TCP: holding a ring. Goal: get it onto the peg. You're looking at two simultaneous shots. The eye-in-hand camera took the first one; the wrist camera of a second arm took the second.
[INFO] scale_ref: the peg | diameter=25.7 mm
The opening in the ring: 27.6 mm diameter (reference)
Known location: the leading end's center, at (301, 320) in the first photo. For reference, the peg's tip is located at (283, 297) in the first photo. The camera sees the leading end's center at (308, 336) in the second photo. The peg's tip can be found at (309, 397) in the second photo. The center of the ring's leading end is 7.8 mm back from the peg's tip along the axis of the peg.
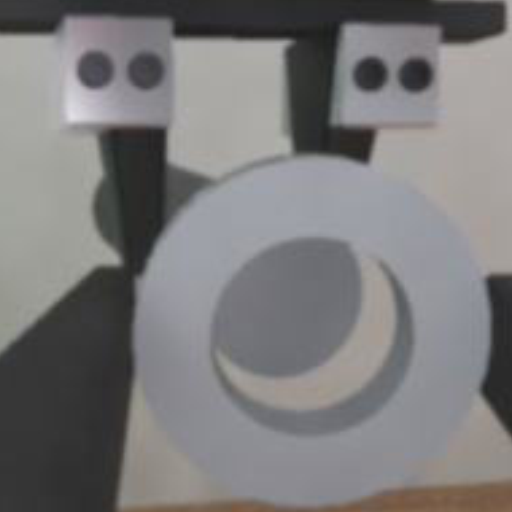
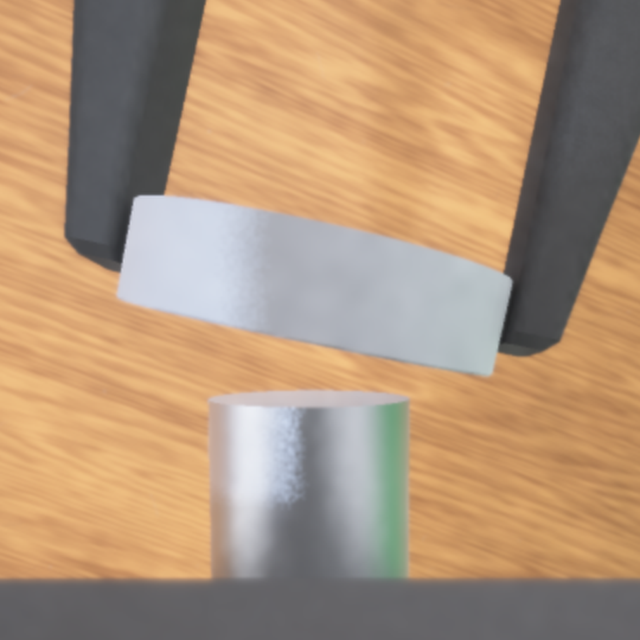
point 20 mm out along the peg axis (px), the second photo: (309, 240)
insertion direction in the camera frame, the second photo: [0.00, 1.00, 0.08]
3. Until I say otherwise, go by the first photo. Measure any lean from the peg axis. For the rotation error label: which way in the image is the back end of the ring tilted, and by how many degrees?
Left, 12°
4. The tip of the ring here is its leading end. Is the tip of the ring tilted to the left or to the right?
The tip is tilted to the right.
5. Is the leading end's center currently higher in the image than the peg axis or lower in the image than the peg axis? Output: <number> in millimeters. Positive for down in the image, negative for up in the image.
1.9
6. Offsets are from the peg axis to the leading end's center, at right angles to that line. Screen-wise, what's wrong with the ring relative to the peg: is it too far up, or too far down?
It's too far down on the screen.
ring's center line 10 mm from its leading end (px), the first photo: (310, 335)
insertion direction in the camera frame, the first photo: [-0.21, -0.21, 0.95]
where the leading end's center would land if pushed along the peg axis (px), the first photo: (285, 309)
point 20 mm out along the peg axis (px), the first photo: (328, 325)
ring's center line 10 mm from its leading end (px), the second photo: (323, 260)
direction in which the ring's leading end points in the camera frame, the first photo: [-0.01, -0.21, 0.98]
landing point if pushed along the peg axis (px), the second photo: (308, 396)
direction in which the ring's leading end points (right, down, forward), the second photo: [-0.21, 0.98, 0.08]
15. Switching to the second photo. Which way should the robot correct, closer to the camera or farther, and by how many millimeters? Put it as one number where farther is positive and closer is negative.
-1.9 mm
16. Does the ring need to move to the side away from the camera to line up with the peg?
No
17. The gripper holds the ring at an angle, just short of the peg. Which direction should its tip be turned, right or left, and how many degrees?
Right, 12 degrees
